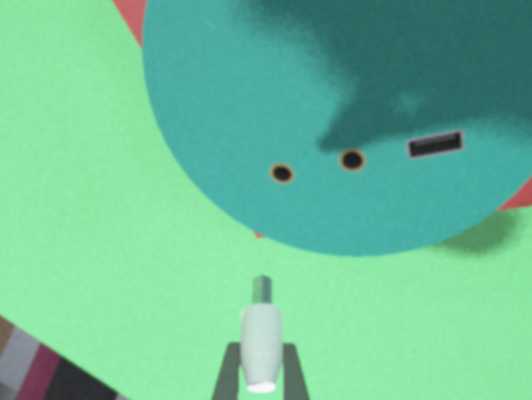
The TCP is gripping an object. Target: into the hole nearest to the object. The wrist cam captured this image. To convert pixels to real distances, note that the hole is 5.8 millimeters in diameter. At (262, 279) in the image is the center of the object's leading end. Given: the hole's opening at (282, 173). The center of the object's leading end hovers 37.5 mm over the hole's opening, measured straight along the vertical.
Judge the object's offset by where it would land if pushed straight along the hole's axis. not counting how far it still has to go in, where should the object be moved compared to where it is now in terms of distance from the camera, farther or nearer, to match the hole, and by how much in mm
farther, 1.2 mm
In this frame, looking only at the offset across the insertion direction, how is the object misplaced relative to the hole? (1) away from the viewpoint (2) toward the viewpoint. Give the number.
2
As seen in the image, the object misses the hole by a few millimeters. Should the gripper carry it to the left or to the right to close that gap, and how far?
To the left, 2.6 mm
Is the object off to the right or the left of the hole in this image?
The right
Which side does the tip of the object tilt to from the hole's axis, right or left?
left
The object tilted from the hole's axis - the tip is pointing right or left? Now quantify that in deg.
left, 12°
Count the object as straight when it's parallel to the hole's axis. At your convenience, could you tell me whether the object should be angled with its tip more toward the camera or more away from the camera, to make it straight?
Toward
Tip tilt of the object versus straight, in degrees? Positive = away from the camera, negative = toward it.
+4°
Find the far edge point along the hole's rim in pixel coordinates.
(280, 180)
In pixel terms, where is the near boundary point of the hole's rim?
(284, 166)
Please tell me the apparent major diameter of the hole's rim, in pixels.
20 px
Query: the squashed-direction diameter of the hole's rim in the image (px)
15 px
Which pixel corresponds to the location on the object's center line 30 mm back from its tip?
(260, 382)
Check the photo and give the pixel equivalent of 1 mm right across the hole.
3.4
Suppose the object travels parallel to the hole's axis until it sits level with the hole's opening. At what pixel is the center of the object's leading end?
(291, 173)
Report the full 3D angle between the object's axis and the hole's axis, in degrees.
13°
